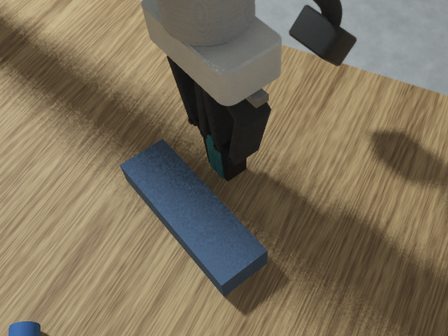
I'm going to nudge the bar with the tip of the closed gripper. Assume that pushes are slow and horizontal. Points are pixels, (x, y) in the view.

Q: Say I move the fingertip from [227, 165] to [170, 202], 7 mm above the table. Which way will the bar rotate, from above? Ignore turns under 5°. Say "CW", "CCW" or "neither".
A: CCW
